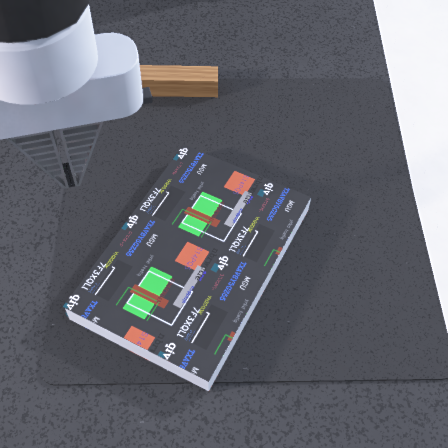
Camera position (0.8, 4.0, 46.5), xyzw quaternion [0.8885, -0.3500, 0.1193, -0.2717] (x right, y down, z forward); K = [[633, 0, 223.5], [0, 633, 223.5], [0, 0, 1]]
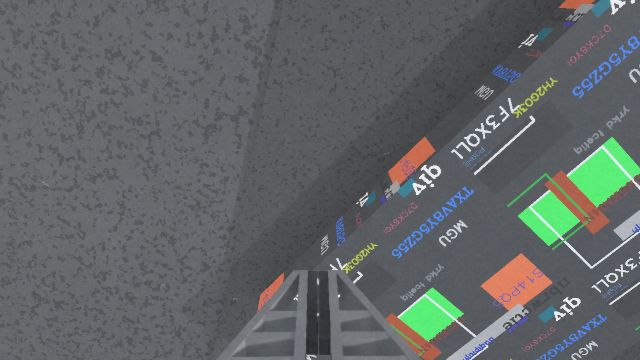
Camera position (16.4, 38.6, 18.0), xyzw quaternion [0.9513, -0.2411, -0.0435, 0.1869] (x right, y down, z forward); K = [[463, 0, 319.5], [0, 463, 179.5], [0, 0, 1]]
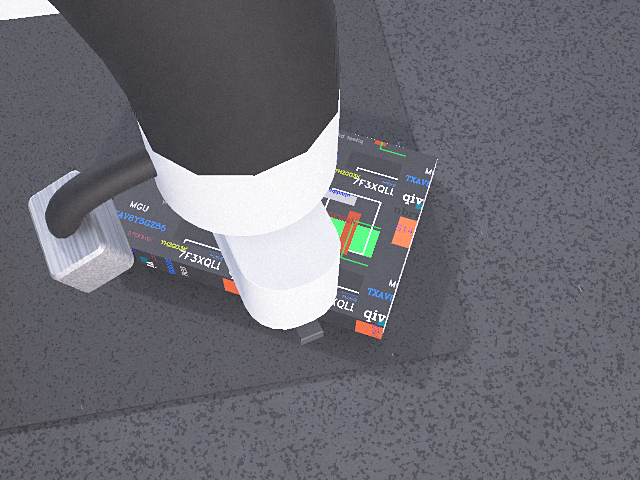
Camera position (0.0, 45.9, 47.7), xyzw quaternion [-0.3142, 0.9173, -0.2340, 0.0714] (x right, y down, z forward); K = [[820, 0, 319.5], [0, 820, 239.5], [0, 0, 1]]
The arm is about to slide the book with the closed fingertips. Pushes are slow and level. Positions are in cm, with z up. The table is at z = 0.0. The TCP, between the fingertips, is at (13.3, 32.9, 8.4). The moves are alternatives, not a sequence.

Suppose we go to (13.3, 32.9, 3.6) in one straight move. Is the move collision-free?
Yes.

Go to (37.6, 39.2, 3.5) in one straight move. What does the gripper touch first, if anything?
Nothing

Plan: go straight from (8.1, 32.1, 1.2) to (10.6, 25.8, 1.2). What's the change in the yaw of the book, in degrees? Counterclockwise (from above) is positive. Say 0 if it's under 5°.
16
